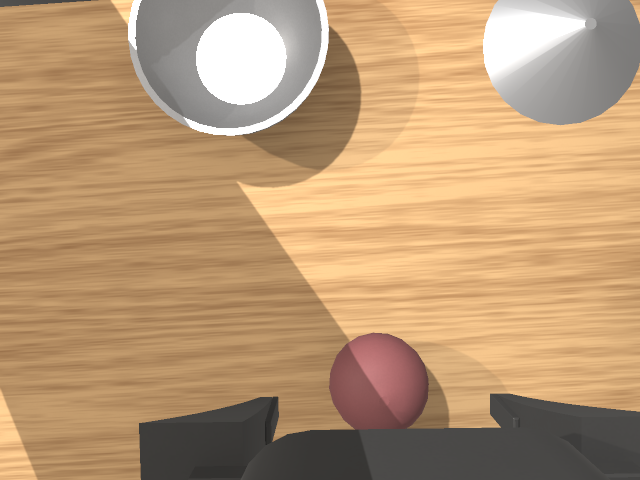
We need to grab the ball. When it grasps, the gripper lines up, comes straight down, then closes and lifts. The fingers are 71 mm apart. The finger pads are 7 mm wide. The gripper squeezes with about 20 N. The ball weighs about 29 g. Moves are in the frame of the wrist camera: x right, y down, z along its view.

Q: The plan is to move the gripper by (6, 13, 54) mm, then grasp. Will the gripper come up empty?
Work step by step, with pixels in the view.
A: Open fingertips: (302, 393) and (459, 391)
Their height above the table: 26 mm
Way in: clear.
The fingers overlap it by 19 mm from their tips.
Width at the pads: 43 mm
Once gripped, the pads press on it about 10° from head-on.
Weight: about 29 g
Center of mass: (378, 383), 3 mm horizontally from the middle of where it's gripped
The pads can hold that.
Answer: No
